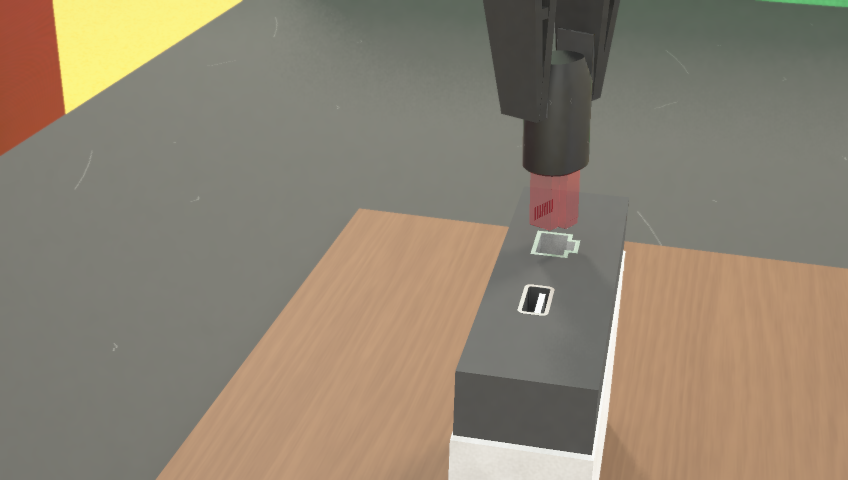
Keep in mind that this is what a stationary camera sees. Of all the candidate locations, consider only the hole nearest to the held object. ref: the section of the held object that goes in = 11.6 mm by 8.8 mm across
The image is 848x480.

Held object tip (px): x=553, y=221
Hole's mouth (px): x=552, y=244
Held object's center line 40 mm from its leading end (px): x=558, y=66
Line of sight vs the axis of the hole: 65°
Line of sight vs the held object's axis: 67°
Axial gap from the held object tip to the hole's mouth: 6.5 mm
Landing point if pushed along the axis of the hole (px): x=552, y=244
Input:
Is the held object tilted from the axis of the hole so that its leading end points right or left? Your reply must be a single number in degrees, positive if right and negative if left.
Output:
+2
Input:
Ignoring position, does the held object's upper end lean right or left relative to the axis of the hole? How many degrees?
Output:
Left, 2°
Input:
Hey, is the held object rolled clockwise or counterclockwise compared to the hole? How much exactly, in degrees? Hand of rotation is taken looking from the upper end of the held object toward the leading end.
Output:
Clockwise, 31°
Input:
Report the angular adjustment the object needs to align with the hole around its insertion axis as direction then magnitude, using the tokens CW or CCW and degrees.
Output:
CCW 31
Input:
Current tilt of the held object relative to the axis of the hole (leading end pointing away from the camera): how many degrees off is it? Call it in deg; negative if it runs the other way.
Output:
-1
